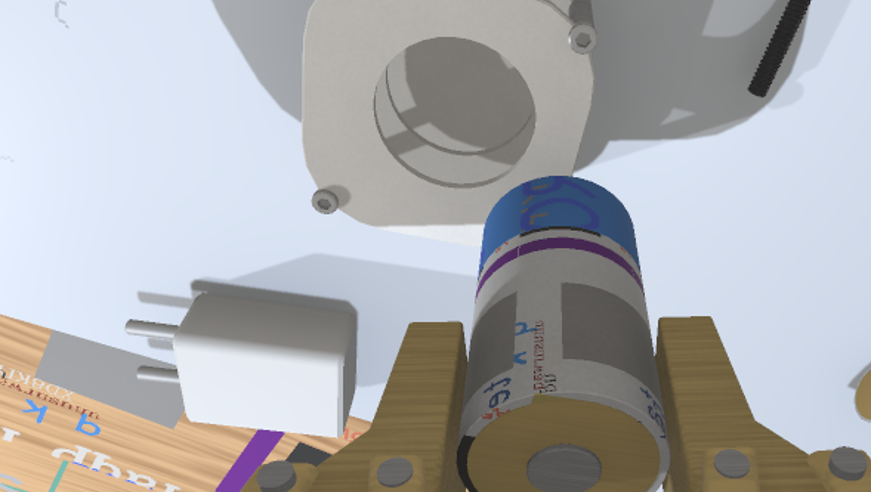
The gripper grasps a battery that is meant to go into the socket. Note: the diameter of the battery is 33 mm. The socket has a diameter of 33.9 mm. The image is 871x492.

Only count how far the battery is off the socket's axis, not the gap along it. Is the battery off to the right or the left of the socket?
It's off to the right.

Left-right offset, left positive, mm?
-24.1 mm

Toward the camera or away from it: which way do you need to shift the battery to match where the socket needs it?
Toward

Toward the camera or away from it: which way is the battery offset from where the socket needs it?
Away

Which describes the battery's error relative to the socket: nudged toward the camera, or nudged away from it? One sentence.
It's nudged away from the camera.
